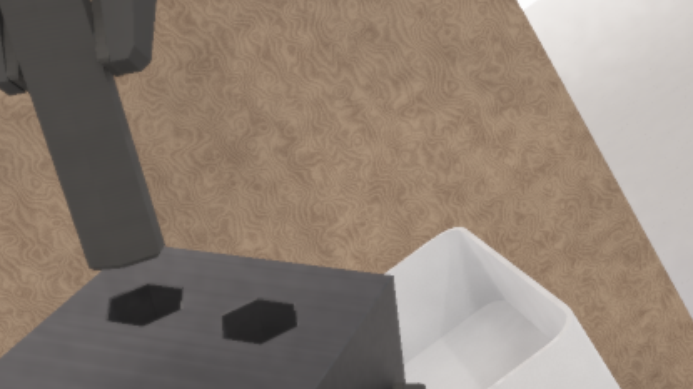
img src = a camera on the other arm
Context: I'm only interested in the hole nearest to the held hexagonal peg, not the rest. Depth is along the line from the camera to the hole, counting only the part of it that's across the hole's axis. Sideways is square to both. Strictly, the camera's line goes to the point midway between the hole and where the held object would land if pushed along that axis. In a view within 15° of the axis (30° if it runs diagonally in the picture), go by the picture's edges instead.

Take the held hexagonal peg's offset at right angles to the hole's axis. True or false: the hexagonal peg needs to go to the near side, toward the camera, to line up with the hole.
False
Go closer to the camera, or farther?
Farther.
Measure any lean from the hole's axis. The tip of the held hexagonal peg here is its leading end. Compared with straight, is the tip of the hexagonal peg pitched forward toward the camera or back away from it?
The tip is pitched forward toward the camera.
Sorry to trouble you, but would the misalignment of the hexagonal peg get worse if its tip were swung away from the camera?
No
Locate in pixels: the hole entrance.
[145, 303]
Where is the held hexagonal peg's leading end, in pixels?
[129, 260]
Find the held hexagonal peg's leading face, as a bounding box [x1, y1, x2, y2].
[96, 250, 161, 270]
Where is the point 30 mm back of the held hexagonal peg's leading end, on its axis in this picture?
[51, 20]
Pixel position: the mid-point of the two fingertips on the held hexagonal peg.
[67, 77]
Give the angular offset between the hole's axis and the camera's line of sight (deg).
60 degrees
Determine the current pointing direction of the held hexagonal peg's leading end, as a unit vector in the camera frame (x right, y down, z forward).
[0.17, 0.92, 0.36]
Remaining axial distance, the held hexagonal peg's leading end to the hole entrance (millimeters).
9.8 mm
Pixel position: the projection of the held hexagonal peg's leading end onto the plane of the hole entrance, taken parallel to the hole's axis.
[148, 321]
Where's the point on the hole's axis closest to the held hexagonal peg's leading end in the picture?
[126, 243]
